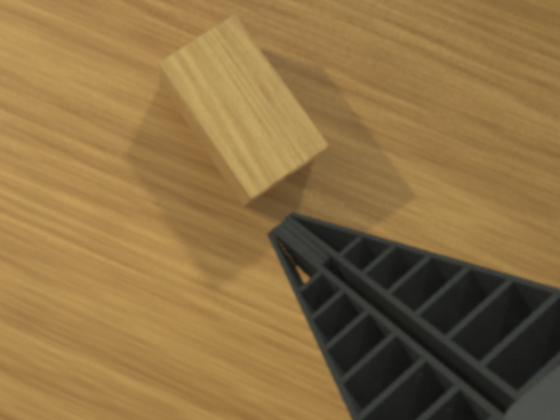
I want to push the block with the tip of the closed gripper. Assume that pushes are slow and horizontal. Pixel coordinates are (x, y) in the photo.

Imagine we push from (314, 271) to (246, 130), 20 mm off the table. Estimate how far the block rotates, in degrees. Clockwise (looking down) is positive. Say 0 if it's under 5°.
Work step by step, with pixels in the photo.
In the photo, it goes mostly up.
The center of mass is at (239, 112).
The push's line passes through the center of mass.
Pushing up, through the center of mass, slides it with almost no turn.
Answer: 0
